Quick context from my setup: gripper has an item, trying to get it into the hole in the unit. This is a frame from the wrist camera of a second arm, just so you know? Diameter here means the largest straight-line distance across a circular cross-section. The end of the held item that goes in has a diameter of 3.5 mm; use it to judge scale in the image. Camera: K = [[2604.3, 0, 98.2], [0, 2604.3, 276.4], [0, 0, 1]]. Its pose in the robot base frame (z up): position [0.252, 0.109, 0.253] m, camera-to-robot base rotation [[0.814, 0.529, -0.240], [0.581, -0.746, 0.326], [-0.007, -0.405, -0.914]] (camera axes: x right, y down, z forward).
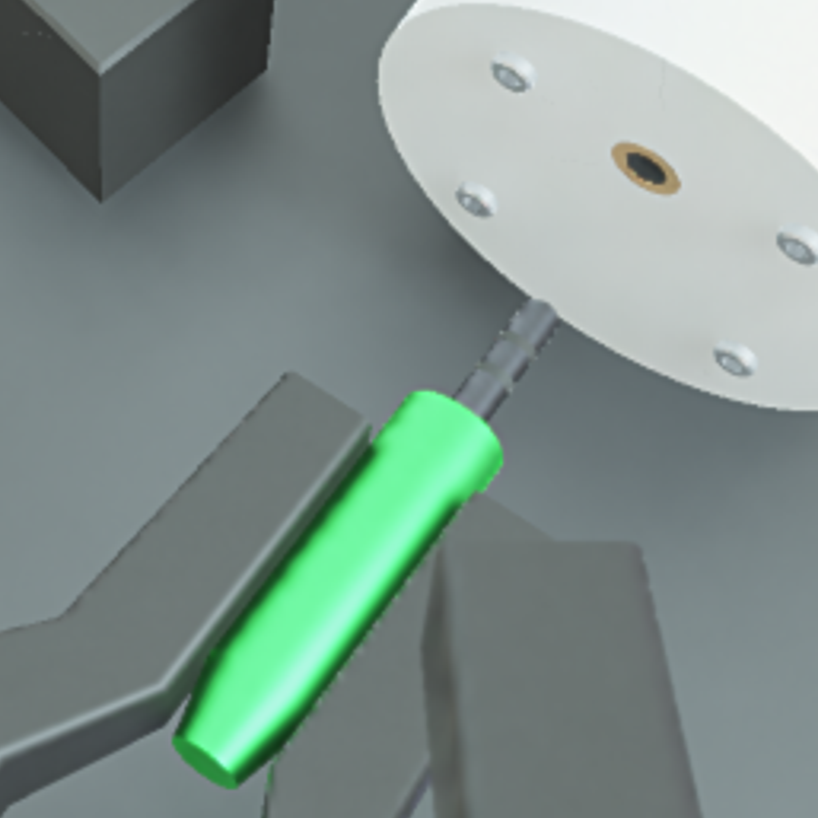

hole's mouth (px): x=645, y=168
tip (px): x=545, y=309
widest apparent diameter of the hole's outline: 48 px
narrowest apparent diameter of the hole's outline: 23 px
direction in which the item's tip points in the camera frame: [0.60, -0.70, 0.39]
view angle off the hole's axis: 62°
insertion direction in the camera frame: [0.58, -0.75, 0.33]
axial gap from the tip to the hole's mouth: 15.9 mm
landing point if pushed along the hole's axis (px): x=644, y=168
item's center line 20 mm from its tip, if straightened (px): x=415, y=495
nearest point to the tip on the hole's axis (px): x=547, y=309

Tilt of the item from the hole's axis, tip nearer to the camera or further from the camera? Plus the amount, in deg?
4° further

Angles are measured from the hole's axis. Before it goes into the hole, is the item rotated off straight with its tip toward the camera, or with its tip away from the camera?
It's rotated with its tip away from the camera.

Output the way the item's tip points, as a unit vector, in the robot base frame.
[0.02, 1.00, -0.07]

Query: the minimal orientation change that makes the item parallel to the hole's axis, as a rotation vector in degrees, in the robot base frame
[4, 0, 1]
